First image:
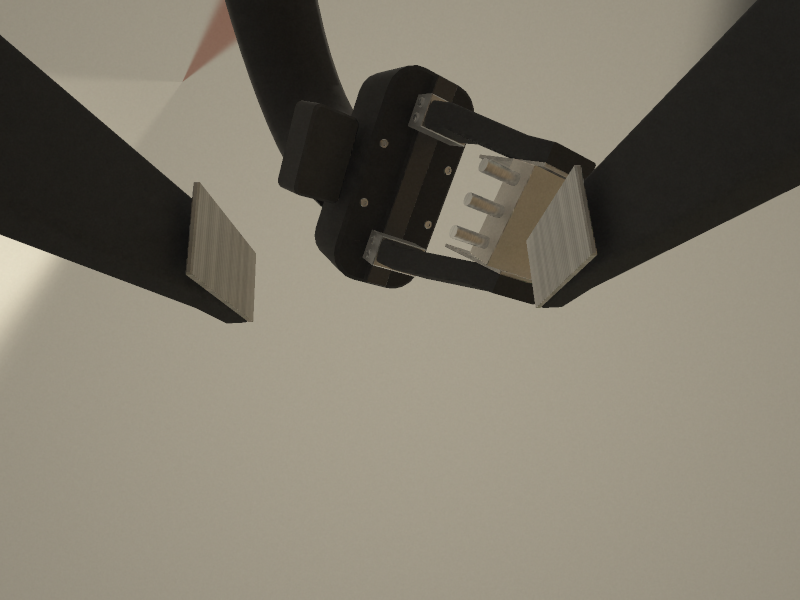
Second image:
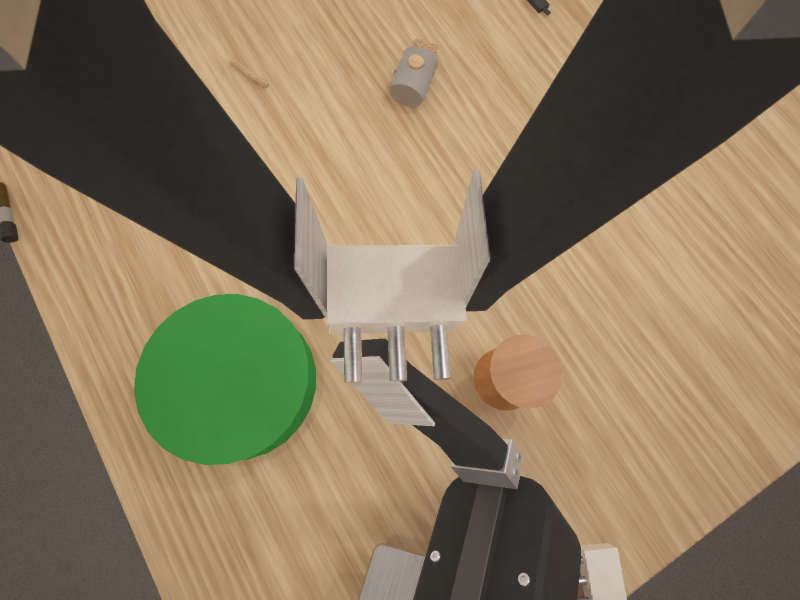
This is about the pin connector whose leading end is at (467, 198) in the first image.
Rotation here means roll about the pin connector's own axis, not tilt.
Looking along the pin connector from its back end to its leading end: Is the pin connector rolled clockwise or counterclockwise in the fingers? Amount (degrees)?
Counterclockwise, 6.2°
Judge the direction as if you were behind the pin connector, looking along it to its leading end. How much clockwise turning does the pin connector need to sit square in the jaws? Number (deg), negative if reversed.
6.2
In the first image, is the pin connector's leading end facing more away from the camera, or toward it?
Toward
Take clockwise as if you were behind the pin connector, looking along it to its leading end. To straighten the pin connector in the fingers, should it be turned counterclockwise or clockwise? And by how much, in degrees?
Clockwise, 6.2°
